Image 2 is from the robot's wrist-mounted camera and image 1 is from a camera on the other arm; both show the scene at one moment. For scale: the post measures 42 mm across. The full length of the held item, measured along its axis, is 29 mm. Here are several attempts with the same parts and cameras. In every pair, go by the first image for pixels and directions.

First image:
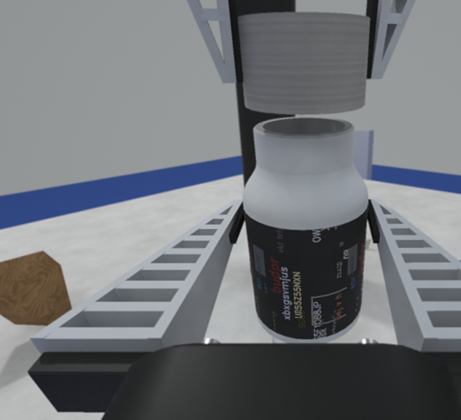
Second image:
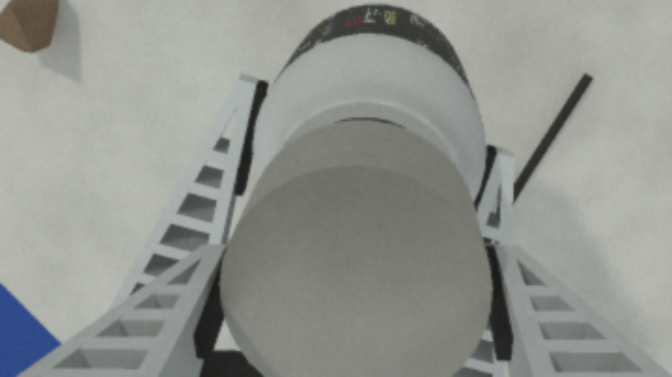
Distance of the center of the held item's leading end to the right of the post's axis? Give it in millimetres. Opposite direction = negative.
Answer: 0.7
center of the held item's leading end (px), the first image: [305, 104]
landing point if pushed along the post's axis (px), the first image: [305, 127]
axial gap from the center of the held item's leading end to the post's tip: 8.8 mm

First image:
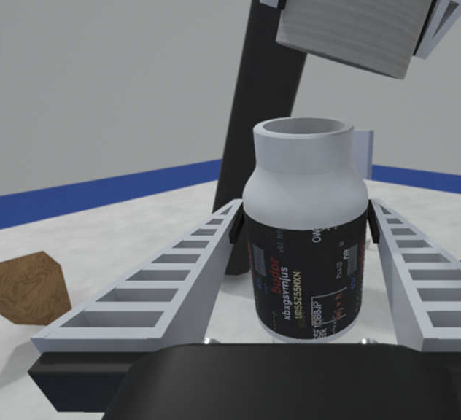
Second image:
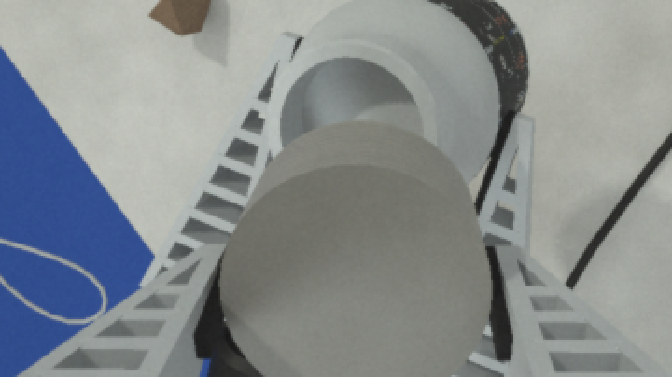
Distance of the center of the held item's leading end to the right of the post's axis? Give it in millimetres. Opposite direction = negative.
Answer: 14.0
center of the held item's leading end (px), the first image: [340, 61]
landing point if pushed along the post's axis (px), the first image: [339, 130]
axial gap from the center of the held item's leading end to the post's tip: 24.2 mm

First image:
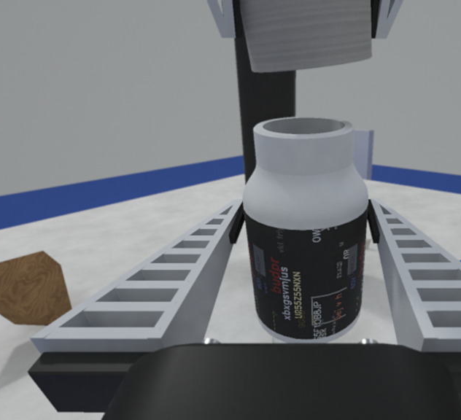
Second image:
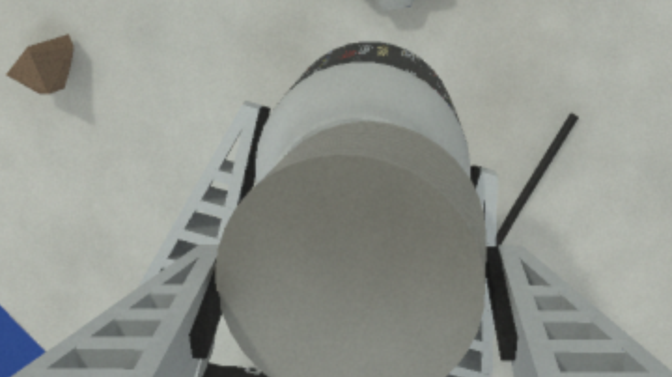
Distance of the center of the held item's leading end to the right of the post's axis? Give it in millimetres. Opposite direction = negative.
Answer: 3.5
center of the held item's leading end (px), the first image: [311, 63]
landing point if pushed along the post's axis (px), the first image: [312, 124]
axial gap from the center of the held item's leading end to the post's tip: 23.2 mm

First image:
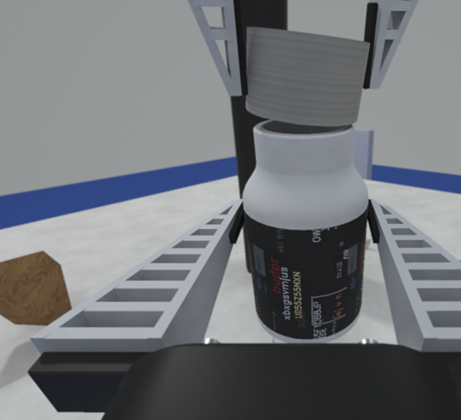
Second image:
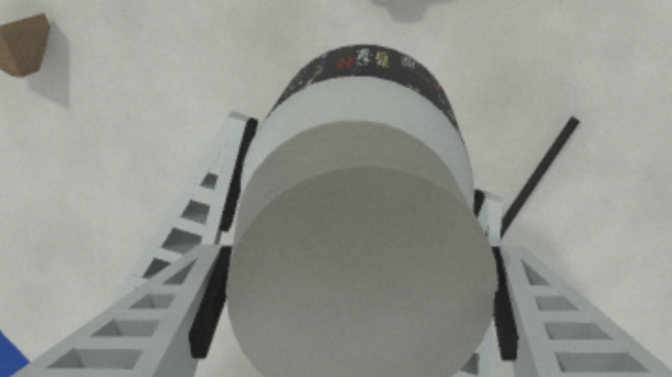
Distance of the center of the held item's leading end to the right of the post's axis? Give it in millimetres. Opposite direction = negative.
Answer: -0.5
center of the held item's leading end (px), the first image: [302, 113]
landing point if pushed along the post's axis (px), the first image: [302, 123]
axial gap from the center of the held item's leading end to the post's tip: 4.3 mm

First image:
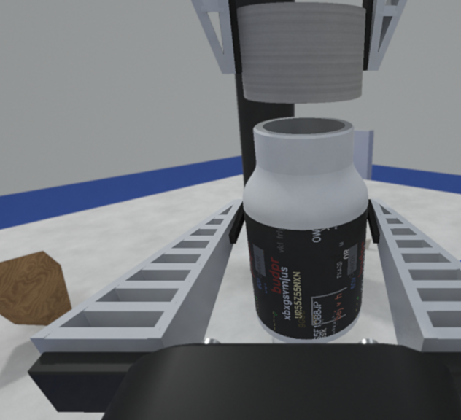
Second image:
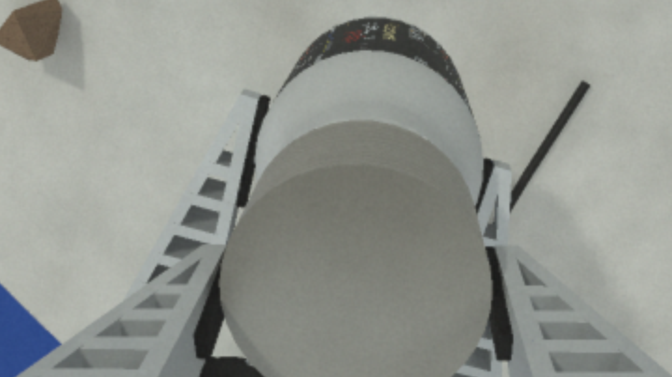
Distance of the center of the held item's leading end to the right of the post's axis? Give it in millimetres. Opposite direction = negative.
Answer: 0.0
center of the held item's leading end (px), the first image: [303, 95]
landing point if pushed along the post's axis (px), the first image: [304, 125]
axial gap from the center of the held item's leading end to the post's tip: 11.6 mm

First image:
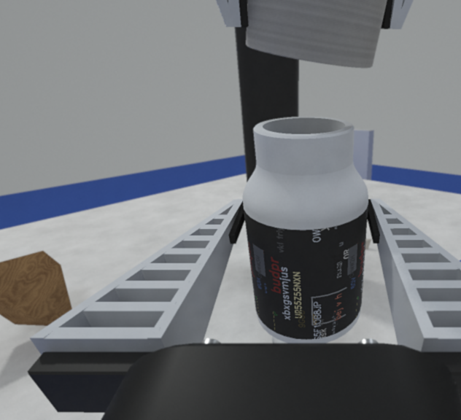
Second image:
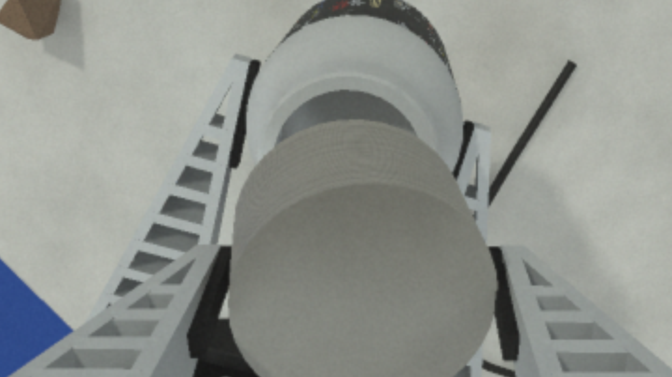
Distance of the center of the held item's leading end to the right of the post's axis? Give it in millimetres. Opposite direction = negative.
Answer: 3.0
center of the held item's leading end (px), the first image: [310, 55]
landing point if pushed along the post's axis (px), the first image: [311, 127]
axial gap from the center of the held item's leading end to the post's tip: 26.2 mm
